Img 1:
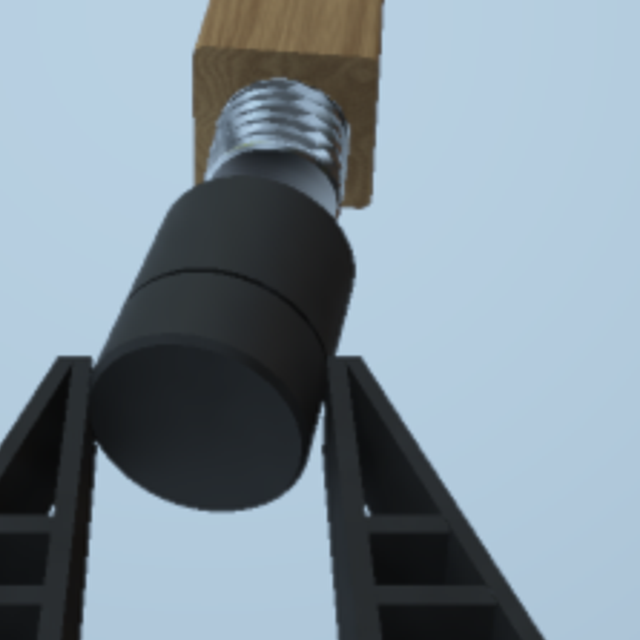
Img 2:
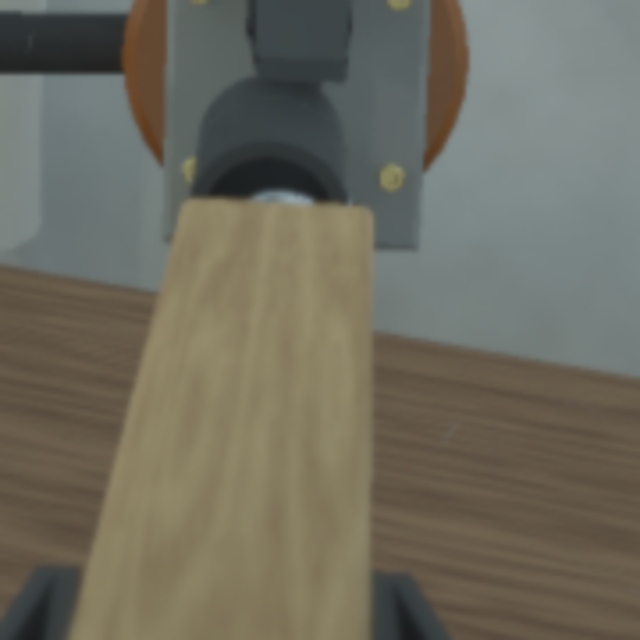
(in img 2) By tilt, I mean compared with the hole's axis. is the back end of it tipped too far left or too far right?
left
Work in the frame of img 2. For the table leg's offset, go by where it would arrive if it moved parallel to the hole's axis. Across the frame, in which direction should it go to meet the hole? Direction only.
left
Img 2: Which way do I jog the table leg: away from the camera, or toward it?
away
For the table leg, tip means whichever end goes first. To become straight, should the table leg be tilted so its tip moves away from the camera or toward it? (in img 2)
It should be tilted so its tip moves toward the camera.
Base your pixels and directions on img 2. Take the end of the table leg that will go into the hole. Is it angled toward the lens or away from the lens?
Away from the lens
